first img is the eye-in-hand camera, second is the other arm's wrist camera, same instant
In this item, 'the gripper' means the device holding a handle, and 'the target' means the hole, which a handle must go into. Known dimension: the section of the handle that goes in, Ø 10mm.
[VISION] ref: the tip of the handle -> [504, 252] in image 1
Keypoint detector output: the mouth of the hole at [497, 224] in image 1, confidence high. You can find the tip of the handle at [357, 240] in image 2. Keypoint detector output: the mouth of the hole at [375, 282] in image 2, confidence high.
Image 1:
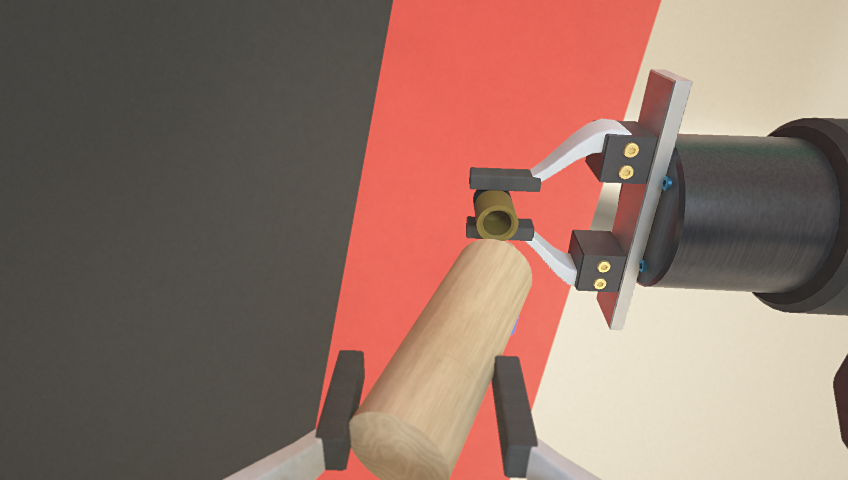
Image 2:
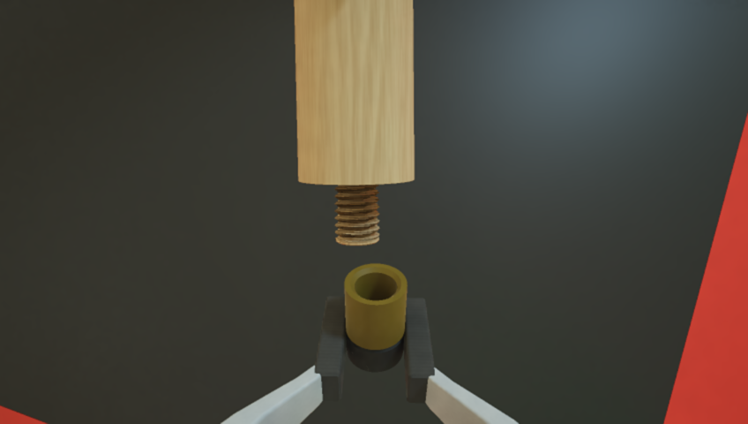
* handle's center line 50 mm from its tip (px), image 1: [455, 344]
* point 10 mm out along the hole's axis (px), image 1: [500, 237]
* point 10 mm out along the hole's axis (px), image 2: [376, 249]
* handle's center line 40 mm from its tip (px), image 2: [354, 52]
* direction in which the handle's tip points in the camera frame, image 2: [0.01, 0.99, 0.16]
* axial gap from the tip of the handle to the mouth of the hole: 13 mm
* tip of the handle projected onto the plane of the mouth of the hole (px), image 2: [358, 286]
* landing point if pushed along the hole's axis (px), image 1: [500, 234]

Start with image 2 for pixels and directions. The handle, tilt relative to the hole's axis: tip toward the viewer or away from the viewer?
toward

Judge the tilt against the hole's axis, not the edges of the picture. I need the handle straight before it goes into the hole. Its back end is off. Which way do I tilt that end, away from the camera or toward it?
Toward the camera.

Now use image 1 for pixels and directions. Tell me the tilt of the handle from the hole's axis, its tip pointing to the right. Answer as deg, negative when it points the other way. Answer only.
21

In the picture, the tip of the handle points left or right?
right
